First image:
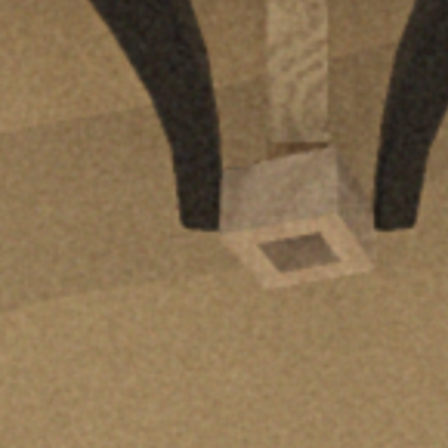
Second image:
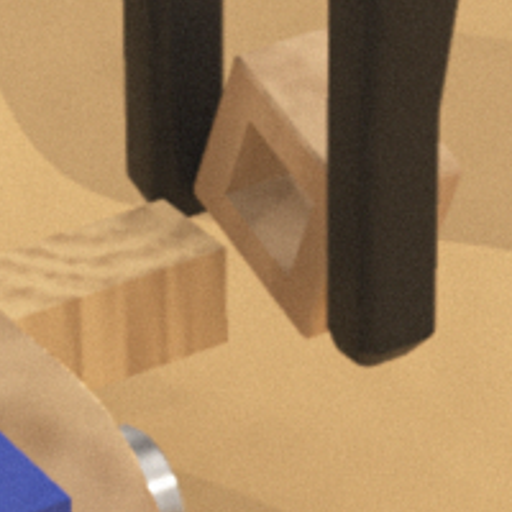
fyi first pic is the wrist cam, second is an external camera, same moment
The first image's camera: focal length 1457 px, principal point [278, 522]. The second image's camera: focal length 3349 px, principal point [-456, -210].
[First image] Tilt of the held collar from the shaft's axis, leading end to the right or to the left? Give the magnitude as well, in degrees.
0°

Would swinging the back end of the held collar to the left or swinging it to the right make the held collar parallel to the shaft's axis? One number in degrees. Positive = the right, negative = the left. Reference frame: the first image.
0

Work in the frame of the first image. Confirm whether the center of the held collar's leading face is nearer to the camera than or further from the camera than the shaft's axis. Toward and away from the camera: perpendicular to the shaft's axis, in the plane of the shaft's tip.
nearer

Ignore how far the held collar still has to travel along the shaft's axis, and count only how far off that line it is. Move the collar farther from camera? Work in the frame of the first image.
Yes

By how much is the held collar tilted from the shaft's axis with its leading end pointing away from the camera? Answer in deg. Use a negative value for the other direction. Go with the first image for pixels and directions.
0

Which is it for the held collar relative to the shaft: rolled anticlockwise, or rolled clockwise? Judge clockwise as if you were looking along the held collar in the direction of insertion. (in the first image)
anticlockwise

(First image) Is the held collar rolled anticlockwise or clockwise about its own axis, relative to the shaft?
anticlockwise

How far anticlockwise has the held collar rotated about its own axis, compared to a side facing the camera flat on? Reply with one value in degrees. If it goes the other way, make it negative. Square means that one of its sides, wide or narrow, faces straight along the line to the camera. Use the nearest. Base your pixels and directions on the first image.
21

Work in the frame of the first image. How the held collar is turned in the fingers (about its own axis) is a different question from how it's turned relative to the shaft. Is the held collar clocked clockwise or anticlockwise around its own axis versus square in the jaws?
anticlockwise

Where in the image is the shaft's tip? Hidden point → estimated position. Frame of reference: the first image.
[297, 158]

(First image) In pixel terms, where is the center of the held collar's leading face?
[298, 187]

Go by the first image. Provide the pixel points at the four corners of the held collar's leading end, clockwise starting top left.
[218, 169], [336, 144], [375, 205], [265, 226]

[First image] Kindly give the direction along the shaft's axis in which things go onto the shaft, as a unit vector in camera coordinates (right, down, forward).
[0.00, -0.95, 0.30]

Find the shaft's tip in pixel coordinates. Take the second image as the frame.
[194, 270]

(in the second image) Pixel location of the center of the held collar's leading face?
[268, 198]

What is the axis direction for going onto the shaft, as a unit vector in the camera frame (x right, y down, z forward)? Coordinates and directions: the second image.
[-0.91, 0.24, -0.35]

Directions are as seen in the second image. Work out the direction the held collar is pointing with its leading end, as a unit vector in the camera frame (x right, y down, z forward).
[-0.91, 0.24, -0.35]

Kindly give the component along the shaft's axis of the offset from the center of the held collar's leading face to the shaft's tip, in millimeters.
6.0

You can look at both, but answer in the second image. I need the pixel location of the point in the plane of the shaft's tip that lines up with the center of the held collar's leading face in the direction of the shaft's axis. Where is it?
[193, 224]

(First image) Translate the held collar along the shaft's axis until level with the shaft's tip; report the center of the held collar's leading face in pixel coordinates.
[298, 142]
